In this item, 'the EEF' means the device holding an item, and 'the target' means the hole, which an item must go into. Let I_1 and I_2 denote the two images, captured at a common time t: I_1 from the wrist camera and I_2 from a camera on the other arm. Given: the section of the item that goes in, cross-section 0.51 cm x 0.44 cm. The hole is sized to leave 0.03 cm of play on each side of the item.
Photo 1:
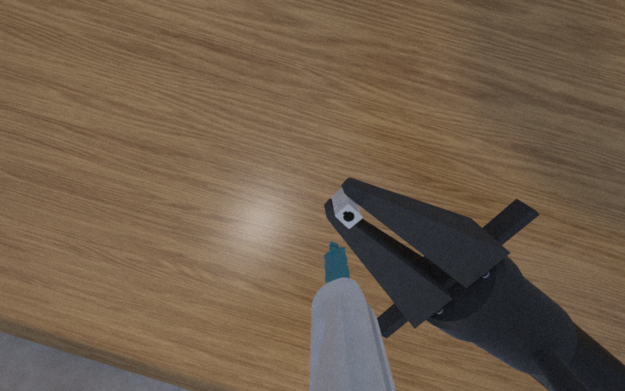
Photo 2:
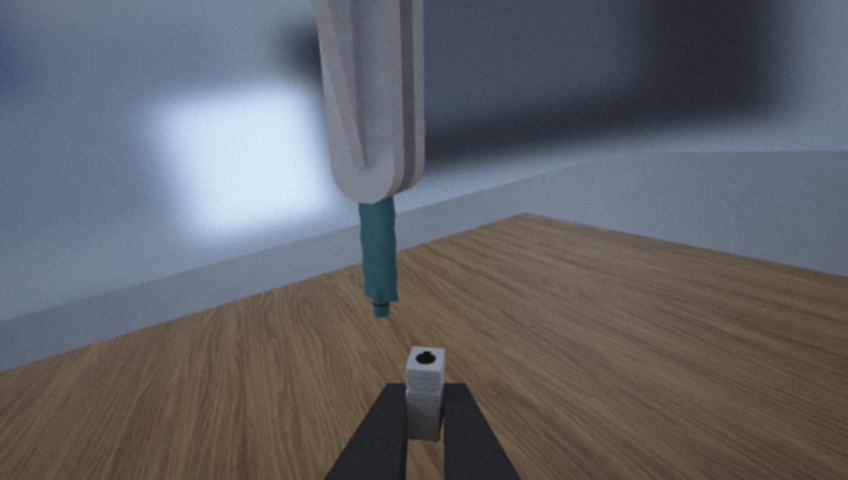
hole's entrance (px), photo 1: (348, 216)
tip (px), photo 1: (333, 246)
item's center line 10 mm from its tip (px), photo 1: (335, 259)
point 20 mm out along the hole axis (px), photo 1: (355, 239)
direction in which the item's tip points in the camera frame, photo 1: [0.01, -0.40, 0.92]
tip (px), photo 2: (381, 313)
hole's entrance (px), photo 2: (425, 358)
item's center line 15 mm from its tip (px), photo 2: (379, 259)
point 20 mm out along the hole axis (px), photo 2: (425, 289)
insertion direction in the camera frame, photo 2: [-0.01, 0.94, 0.33]
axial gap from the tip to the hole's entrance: 12.4 mm
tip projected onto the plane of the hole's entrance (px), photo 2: (383, 355)
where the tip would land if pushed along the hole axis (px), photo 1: (331, 231)
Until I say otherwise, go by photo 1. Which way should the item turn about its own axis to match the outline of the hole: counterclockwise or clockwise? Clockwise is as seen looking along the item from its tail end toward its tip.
counterclockwise
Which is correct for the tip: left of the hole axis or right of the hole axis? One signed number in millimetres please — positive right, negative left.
-9.6
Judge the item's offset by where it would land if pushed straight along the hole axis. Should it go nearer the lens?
Yes
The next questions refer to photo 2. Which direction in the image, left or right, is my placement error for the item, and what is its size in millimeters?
Left, 11.2 mm
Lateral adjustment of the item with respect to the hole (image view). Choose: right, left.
Right
